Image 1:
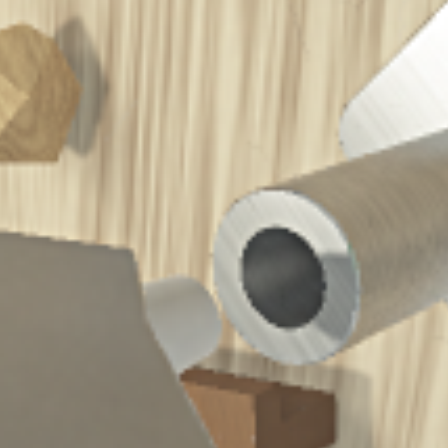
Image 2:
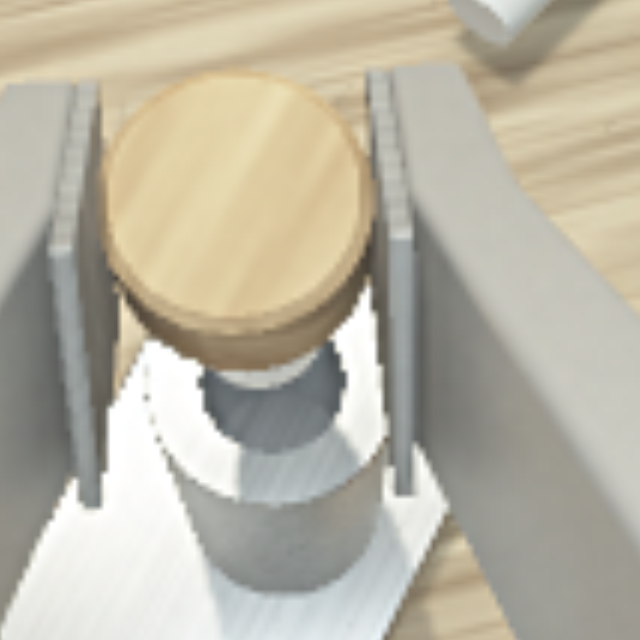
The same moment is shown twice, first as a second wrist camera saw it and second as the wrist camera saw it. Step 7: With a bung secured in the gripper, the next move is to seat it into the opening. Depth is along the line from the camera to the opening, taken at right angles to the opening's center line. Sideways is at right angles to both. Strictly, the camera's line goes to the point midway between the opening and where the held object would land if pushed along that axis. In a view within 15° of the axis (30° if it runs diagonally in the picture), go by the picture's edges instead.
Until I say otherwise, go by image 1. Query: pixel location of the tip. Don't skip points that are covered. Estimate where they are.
[186, 317]

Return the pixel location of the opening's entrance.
[282, 278]

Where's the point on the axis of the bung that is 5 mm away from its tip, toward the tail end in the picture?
[160, 328]

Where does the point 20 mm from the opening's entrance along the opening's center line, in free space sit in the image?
[188, 315]

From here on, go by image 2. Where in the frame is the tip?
[259, 326]

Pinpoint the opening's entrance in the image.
[272, 381]

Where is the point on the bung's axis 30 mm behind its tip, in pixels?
[238, 223]

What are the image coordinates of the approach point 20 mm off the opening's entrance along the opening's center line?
[267, 329]

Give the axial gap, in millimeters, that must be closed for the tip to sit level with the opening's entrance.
19.5 mm

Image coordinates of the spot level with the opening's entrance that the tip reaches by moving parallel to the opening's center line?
[265, 377]

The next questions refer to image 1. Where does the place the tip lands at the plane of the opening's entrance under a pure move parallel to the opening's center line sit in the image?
[278, 280]
